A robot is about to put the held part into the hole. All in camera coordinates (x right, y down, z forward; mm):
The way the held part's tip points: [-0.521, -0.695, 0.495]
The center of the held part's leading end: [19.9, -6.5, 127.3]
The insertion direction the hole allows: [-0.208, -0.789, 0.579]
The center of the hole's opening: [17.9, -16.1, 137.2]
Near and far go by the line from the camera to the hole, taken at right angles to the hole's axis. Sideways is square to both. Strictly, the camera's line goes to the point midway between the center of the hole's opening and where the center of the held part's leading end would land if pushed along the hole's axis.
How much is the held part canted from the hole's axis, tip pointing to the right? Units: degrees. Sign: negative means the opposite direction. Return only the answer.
-18

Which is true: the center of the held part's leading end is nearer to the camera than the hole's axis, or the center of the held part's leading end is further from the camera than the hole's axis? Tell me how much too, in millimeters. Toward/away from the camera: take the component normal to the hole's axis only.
Nearer, 2.5 mm

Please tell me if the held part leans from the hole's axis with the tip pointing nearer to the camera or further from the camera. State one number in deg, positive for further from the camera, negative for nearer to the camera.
-8
